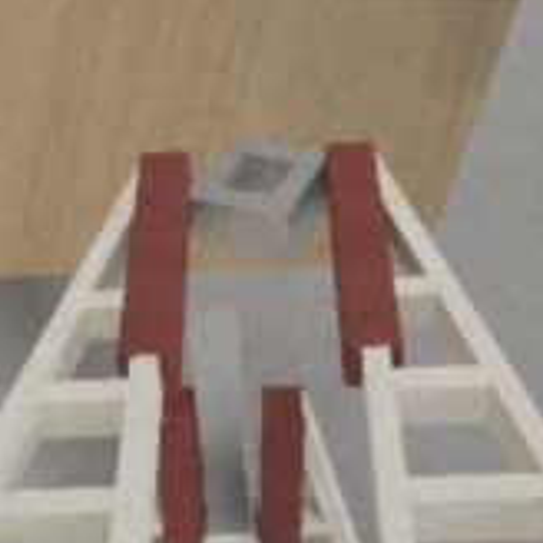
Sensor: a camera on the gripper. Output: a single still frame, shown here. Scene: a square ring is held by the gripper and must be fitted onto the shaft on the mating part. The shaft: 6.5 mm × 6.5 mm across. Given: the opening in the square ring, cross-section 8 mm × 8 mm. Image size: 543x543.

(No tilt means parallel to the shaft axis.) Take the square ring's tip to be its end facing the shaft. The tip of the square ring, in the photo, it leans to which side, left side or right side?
right
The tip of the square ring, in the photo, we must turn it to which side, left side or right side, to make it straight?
left
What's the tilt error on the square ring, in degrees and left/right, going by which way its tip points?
4.1° right
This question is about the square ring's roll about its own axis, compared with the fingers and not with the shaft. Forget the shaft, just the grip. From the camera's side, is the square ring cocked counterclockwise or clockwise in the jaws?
clockwise
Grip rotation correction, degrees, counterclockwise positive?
+25.0°
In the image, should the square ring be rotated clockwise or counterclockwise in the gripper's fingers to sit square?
counterclockwise
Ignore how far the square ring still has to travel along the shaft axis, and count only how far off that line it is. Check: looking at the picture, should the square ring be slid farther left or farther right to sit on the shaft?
Farther left
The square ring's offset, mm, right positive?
8 mm
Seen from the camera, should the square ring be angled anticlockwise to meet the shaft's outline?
Yes
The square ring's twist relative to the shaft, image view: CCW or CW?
CW
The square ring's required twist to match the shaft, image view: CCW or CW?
CCW
